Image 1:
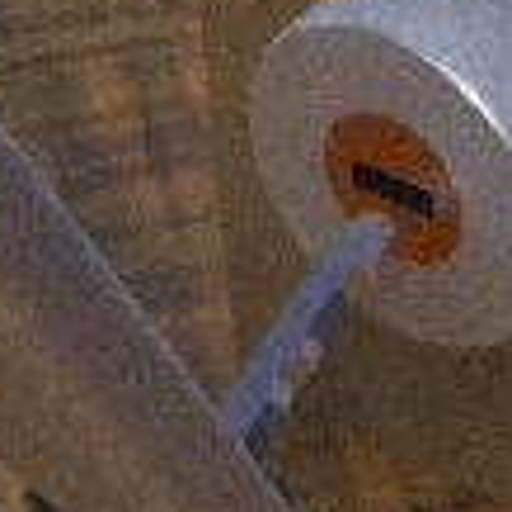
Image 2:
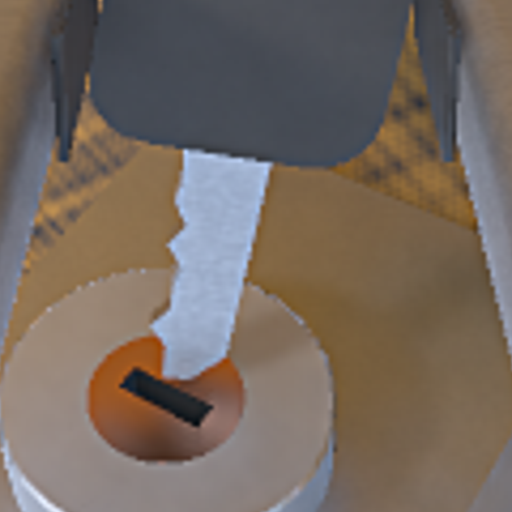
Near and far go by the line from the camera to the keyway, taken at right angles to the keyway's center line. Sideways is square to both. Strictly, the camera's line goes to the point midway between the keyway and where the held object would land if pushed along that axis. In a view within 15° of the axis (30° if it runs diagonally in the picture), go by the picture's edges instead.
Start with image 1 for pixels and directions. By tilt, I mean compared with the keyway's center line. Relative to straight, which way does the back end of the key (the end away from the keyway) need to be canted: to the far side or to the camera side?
Camera side

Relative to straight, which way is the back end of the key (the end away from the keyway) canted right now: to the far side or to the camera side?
Far side

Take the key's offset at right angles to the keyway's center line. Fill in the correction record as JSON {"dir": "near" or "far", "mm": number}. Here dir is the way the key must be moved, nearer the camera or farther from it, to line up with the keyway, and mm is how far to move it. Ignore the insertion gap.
{"dir": "near", "mm": 1.3}

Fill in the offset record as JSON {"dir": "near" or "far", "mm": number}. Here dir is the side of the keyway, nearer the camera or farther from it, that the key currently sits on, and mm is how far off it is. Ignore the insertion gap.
{"dir": "far", "mm": 1.3}

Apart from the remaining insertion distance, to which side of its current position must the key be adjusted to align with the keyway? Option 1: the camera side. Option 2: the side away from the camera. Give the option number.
1

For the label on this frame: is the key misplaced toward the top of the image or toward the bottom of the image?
Bottom

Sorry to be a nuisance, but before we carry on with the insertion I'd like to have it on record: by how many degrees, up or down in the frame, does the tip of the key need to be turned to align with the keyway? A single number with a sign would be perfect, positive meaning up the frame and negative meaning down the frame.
-16°

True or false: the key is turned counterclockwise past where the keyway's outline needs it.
True

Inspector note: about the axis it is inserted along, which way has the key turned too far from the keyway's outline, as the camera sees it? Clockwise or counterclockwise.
counterclockwise

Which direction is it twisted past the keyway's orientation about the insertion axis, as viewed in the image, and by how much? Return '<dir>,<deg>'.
counterclockwise,31
